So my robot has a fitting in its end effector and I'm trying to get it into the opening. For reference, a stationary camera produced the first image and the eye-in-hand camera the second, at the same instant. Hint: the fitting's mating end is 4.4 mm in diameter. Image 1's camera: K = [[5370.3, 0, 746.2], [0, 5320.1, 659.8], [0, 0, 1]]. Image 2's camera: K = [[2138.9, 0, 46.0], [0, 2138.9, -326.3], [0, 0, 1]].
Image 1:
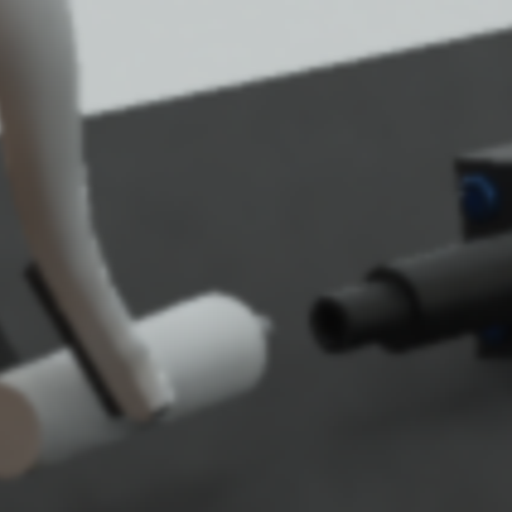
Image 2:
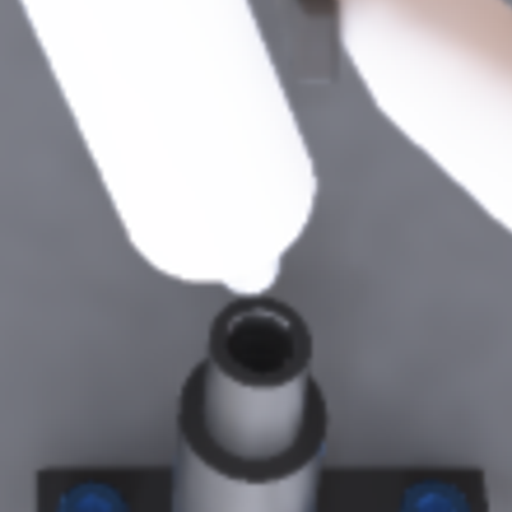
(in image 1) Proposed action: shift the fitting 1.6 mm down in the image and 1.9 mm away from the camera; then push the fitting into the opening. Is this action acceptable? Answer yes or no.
No. Tilt the fitting's tail end 3 degrees up in the image and 16 degrees away from the camera, pivoting on its tip. Then make that move, and slide it straight in.
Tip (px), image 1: (261, 330)
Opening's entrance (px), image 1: (330, 325)
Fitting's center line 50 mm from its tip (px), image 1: (44, 412)
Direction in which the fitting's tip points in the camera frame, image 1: [0.44, -0.25, 0.86]
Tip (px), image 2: (251, 268)
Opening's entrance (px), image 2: (260, 341)
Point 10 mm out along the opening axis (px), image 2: (267, 270)
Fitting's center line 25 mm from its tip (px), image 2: (162, 63)
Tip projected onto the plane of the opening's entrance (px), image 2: (241, 364)
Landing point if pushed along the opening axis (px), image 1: (336, 311)

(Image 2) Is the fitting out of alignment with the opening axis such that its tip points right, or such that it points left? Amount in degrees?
Right, 16 degrees

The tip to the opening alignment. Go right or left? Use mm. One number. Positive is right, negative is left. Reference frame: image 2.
1.2
